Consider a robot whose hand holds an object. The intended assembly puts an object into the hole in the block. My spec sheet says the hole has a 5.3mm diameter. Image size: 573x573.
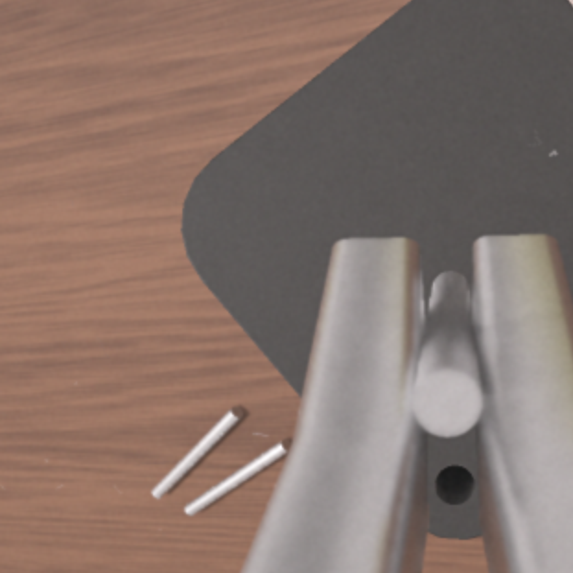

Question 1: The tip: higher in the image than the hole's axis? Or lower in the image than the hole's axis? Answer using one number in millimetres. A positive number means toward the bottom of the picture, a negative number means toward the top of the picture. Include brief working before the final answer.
Tip at (450, 289), hole at (454, 485)
Gap along the axis ≈ 16.5 mm
Pushed straight in, it lands at (450, 284)
Its miss has a component of 200.9 px toward the top of the picture
Scale that way ≈ 7.52 px/mm
Offset = 200.9 / 7.52 = 26.7 mm
Answer: -26.7
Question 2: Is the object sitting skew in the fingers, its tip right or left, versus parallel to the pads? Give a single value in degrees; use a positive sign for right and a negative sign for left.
+1
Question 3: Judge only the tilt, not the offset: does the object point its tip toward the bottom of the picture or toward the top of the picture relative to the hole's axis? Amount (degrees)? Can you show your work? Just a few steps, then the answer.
Tip at (450, 289)
50 mm back along its center line: (447, 389)
If it were straight, that would be at (450, 320)
The difference has a component of 69.5 px toward the bottom of the picture
At about 15.33 px/mm, that's 69.5 / 15.33 = 4.5 mm
Its tail end leans asin(4.5 / 50) = 5° that way, so its tip points toward the top of the picture
Answer: 5 degrees up
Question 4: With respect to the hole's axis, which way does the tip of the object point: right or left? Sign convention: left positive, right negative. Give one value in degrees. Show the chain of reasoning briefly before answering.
Tip at (450, 289)
50 mm back along its center line: (447, 389)
If it were straight, that would be at (450, 320)
The difference has a component of 2.7 px left
At about 15.44 px/mm, that's 2.7 / 15.44 = 0.2 mm
Its tail end leans asin(0.2 / 50) = 0° that way
Answer: 0
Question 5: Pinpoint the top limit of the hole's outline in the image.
(454, 465)
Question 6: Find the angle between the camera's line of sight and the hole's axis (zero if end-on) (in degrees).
13
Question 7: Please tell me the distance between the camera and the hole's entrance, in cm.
13.5 cm
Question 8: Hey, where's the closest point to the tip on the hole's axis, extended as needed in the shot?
(455, 518)
